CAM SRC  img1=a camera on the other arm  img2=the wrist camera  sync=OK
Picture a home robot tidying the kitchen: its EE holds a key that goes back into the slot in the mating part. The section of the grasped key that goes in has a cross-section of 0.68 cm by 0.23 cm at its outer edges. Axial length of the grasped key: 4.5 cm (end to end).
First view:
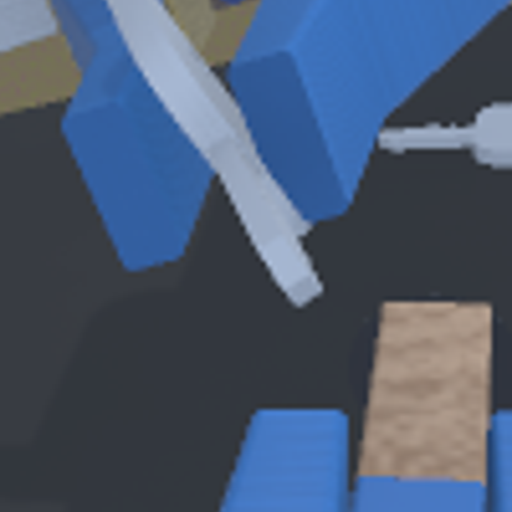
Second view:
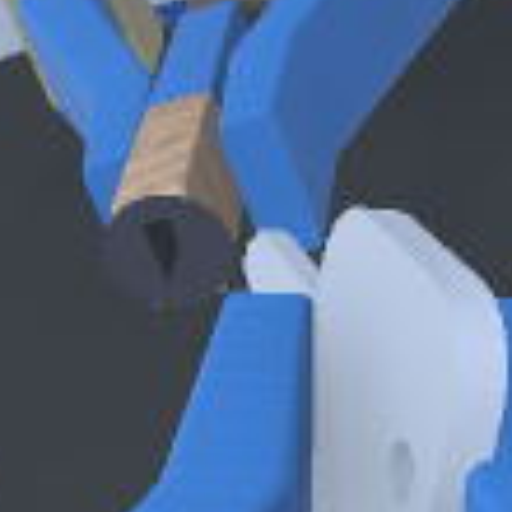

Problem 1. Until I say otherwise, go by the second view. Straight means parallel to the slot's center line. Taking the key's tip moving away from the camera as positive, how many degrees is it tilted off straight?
16.2°
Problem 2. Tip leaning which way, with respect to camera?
Away from the camera.
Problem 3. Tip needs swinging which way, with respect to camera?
Toward the camera.
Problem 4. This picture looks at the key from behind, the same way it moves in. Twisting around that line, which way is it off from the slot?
Clockwise.
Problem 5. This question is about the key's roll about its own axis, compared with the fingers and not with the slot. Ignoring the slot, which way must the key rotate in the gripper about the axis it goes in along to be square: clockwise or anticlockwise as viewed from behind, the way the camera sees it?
anticlockwise
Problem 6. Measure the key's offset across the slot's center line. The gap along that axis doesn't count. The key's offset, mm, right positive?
8.1 mm
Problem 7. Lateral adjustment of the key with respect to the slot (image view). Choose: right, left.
Left
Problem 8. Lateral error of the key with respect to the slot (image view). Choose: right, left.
Right
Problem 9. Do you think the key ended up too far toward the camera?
Yes
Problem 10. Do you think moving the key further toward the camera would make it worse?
Yes
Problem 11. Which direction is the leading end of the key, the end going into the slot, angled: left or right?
left
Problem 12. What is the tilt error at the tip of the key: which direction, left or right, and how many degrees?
Left, 17.3°
